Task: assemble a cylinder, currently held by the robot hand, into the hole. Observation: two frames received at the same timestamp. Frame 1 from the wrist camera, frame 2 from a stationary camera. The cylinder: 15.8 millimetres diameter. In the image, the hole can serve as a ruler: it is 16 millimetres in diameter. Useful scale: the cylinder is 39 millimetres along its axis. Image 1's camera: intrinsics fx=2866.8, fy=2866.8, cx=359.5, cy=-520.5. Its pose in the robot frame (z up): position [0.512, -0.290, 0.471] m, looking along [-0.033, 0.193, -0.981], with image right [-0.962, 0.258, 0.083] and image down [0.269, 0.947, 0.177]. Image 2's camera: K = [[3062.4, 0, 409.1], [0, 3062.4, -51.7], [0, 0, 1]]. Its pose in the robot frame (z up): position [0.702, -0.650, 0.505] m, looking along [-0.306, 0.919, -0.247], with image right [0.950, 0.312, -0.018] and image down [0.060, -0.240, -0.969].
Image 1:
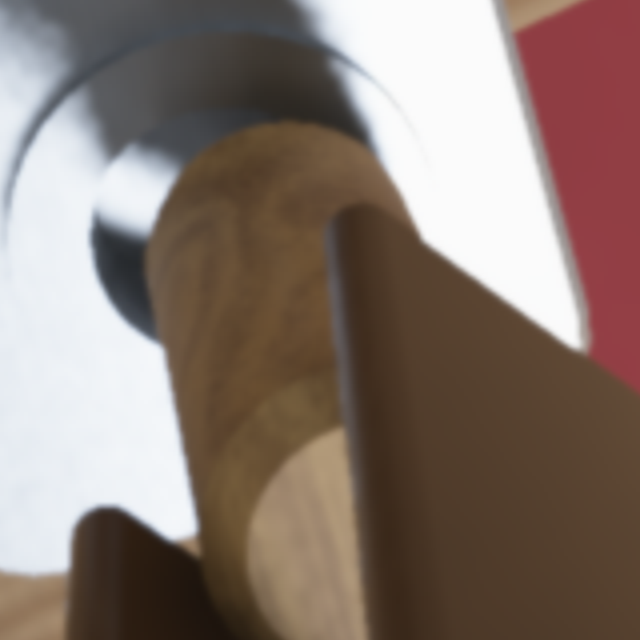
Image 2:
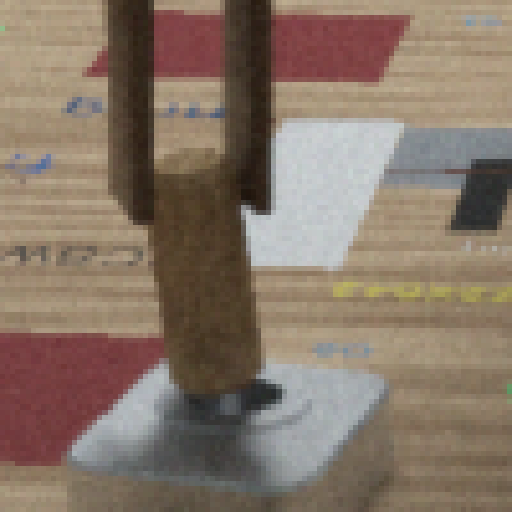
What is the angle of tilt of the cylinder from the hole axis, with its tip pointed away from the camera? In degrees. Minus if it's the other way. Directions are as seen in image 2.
2
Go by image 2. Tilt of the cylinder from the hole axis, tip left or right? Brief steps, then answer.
Tip at [218, 381]
30 mm back along its center line: [193, 211]
If it were straight, that would be at [212, 207]
The difference has a component of 18.5 px left
At about 6.24 px/mm, that's 18.5 / 6.24 = 3.0 mm
Its back end leans asin(3.0 / 30) = 6° that way, so its tip points right
Final answer: right
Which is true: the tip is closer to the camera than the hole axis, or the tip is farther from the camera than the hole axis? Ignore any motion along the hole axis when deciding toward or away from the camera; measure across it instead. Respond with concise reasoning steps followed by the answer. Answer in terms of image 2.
Image 2: tip at [218, 381], hole at [235, 395]
Image 1: tip at [278, 242], hole at [224, 235]
Let g be the gap along the axis, d the offset away from image 2's camera, and s the offset to the right in image 2
s ≈ -2.6 mm
In image 2 it looks 2.3 mm out along the axis: 0.92 g + 0.38 d = 2.3
In image 1 it looks 0.7 mm out along the axis: 0.42 g + 0.76 d + 0.5 s = 0.7
Solving: g = 1.8 mm, d = 1.6 mm
Final answer: farther
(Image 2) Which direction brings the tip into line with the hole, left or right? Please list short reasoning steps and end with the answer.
Tip at [218, 381], hole at [235, 395]
Gap along the axis ≈ 1.8 mm
Pushed straight in, it lands at [218, 392]
Its miss has a component of 16.0 px left
Scale that way ≈ 6.14 px/mm
Offset = 16.0 / 6.14 = 2.6 mm
Final answer: right
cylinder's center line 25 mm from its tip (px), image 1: [335, 420]
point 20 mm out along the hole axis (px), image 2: [231, 279]
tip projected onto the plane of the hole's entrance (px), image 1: [276, 229]
